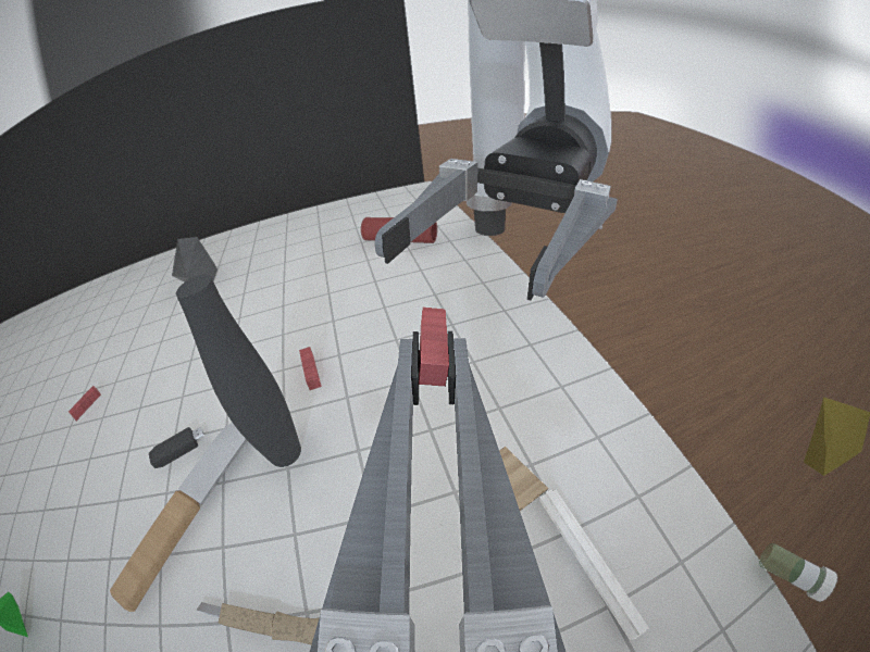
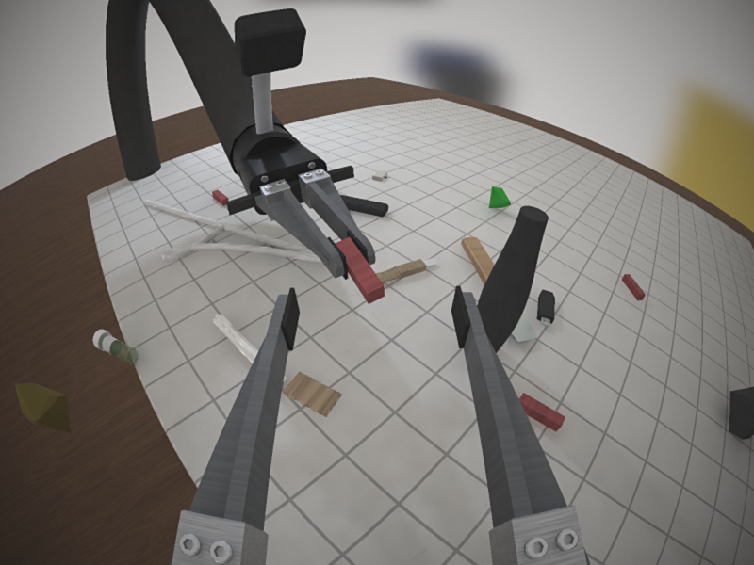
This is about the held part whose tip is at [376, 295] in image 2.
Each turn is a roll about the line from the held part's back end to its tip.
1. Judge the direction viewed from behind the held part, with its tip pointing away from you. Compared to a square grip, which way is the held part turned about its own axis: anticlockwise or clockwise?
Clockwise
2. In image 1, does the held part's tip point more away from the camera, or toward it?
Away
